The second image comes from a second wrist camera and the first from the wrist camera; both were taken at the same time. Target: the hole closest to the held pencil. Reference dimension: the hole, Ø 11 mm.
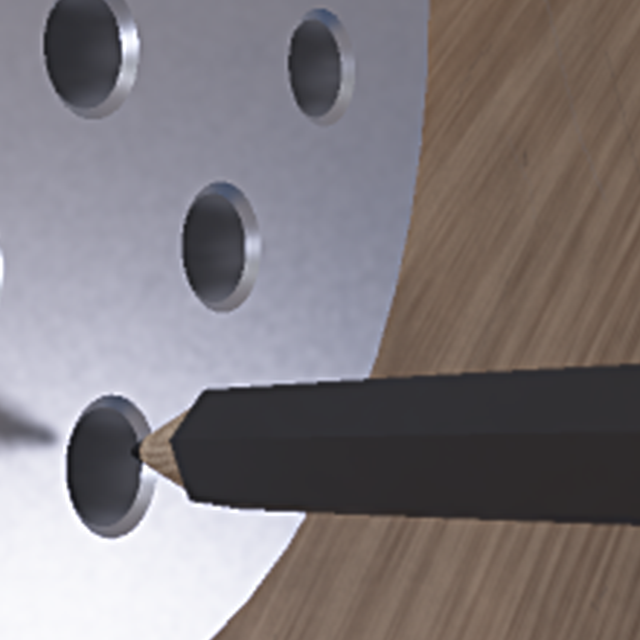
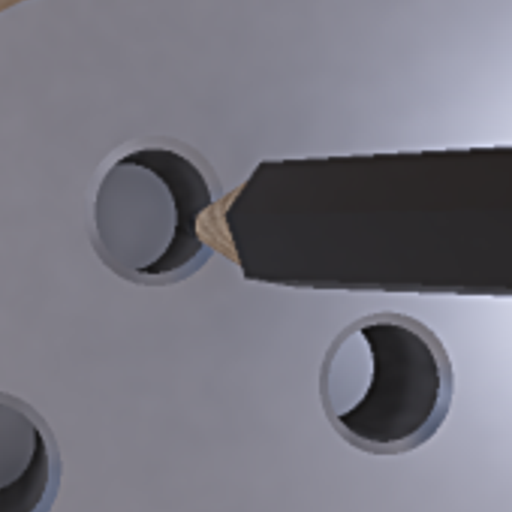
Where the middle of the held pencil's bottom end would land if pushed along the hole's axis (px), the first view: (94,450)
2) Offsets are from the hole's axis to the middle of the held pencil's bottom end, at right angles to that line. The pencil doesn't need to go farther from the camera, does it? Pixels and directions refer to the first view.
Yes, it does.
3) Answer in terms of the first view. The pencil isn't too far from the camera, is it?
No, it isn't.
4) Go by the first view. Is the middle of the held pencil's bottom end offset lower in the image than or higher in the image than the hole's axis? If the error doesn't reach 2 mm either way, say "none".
none
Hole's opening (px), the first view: (112,467)
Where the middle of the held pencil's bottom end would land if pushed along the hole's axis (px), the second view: (182,227)
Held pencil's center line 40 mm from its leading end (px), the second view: (463,223)
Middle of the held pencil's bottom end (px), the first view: (135,451)
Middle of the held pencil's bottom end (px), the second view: (190,226)
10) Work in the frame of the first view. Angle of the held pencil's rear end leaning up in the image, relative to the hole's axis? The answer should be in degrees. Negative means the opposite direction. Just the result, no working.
0
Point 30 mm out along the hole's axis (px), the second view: (202,200)
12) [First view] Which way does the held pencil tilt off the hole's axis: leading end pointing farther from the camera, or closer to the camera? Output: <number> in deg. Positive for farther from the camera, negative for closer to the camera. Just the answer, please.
+20
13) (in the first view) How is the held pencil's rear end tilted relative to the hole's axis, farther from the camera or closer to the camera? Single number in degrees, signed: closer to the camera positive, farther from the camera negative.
+20
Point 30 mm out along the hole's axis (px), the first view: (375,471)
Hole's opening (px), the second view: (155,210)
